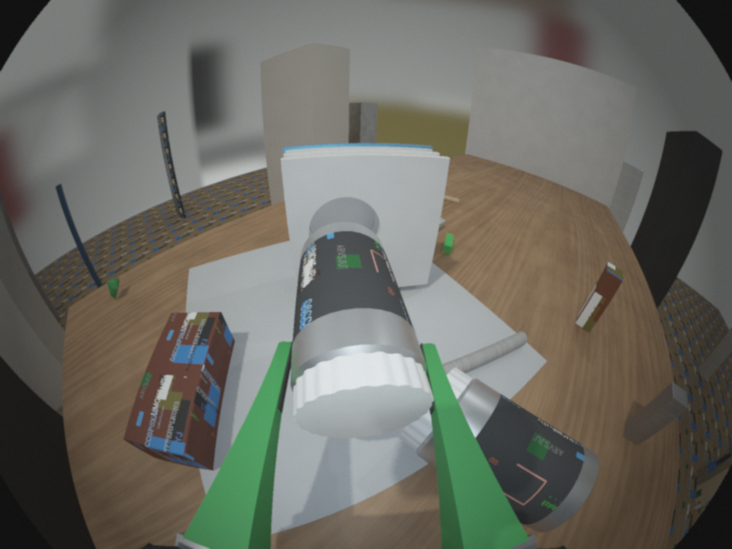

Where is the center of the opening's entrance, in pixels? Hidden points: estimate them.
(344, 230)
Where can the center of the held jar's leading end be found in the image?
(342, 258)
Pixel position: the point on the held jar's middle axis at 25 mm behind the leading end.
(345, 282)
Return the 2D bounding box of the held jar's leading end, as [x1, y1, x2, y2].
[303, 223, 380, 288]
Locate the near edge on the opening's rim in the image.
(337, 198)
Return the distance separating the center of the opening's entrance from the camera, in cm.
20.4 cm
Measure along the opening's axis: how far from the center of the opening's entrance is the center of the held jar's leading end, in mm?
39.8 mm
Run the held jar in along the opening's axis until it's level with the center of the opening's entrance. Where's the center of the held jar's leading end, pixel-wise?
(336, 230)
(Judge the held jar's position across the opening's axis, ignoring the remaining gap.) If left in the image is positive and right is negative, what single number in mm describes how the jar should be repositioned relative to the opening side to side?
-6.2 mm
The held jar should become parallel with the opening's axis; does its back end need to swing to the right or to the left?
right
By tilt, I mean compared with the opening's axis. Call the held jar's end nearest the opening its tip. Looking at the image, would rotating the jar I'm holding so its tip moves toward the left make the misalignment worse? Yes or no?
No
